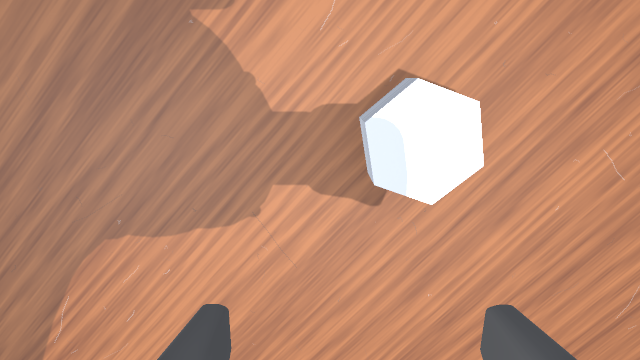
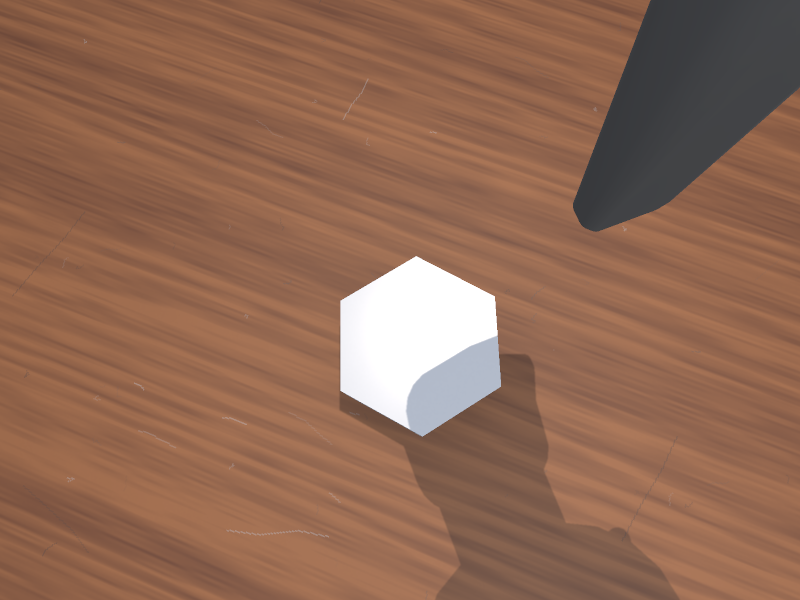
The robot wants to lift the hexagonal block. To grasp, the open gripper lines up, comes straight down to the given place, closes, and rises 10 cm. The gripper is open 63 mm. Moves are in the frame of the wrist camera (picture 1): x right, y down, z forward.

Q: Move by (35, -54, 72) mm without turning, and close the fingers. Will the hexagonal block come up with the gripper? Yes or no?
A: Yes
